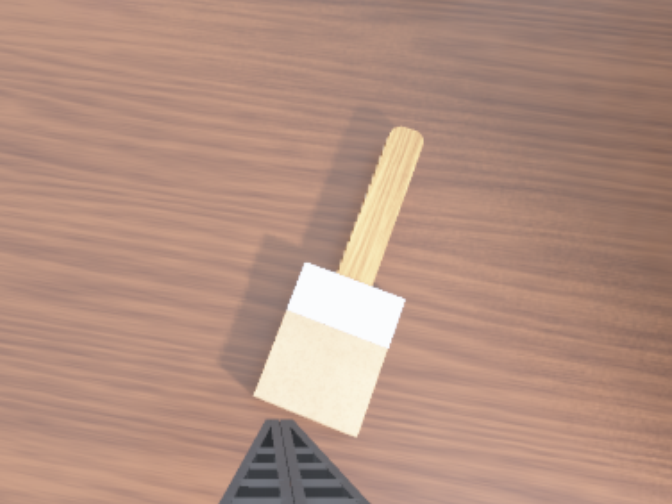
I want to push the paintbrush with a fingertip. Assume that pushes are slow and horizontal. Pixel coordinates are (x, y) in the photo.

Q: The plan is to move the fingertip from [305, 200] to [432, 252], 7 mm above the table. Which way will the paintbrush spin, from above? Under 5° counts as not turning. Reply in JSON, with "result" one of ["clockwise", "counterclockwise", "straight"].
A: {"result": "clockwise"}
